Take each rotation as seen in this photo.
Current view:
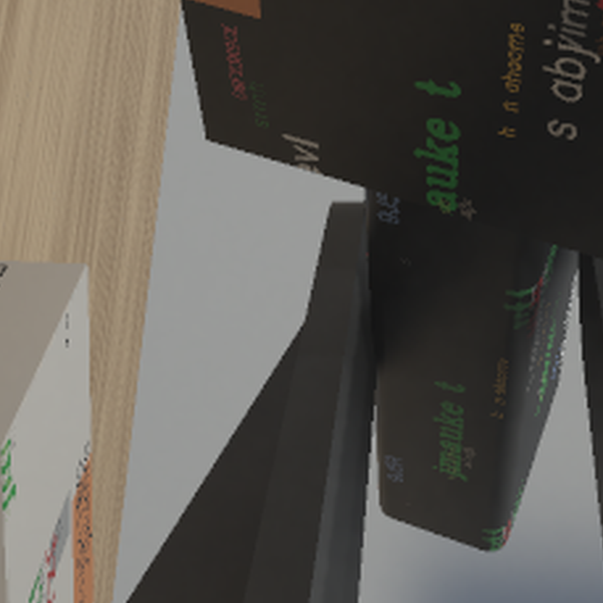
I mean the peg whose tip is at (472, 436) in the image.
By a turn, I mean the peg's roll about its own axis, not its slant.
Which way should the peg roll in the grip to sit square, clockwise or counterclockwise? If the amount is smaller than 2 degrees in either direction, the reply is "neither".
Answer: counterclockwise
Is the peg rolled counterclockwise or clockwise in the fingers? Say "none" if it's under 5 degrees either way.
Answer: clockwise
